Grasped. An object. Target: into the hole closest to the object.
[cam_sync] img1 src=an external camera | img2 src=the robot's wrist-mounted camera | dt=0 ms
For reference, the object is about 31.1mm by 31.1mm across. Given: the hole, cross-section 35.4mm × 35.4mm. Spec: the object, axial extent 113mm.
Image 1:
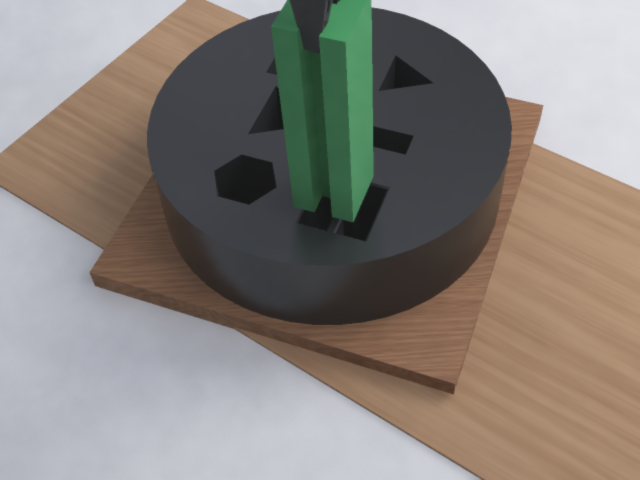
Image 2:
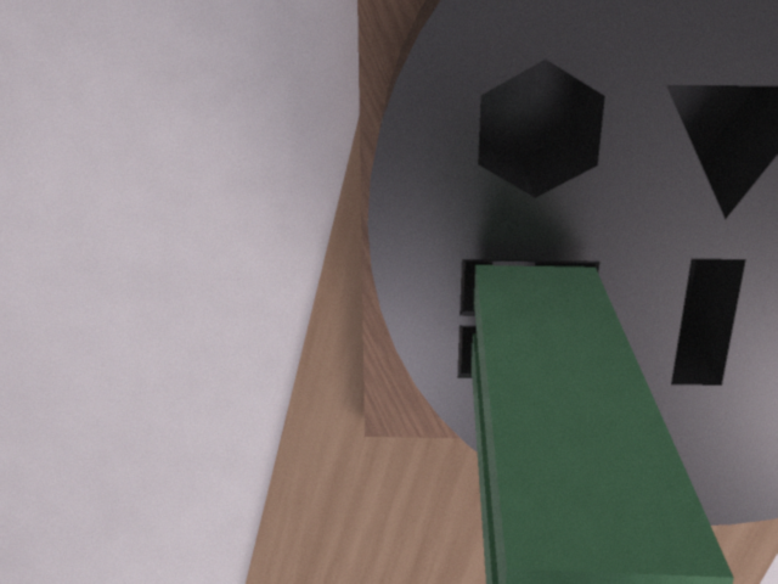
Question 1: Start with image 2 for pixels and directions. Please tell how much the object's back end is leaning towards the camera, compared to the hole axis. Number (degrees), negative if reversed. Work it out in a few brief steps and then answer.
Tip at (531, 319)
50 mm back along its center line: (554, 421)
If it were straight, that would be at (558, 423)
The difference has a component of 3.3 px towards the camera
At about 3.92 px/mm, that's 3.3 / 3.92 = 0.8 mm
Its back end leans asin(0.8 / 50) = 1° that way, so its tip points away from the camera
Answer: 1
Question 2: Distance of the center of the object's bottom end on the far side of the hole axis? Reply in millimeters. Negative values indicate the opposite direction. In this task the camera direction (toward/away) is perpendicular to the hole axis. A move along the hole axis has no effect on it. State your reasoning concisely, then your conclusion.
Image 2: tip at (531, 319), hole at (526, 321)
Image 1: tip at (334, 191), hole at (343, 204)
Let g be the gap along the axis, d the offset away from image 2's camera, and s the offset to the right in image 2
s ≈ 1.5 mm
In image 2 it looks -0.1 mm out along the axis: 0.46 g + 0.89 d - 0.01 s = -0.1
In image 1 it looks 6.8 mm out along the axis: 0.64 g - 0.06 d + 0.77 s = 6.8
Solving: g = 8.4 mm, d = -4.4 mm
Answer: -4.4
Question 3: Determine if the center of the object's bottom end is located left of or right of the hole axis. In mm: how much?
Right, 1.5 mm
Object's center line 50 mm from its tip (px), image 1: (329, 120)
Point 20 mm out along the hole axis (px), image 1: (342, 178)
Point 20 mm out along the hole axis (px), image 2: (534, 356)
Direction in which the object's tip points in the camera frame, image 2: [0.06, -0.40, 0.91]
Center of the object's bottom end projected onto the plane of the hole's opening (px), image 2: (527, 306)
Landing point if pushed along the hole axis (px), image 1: (334, 202)
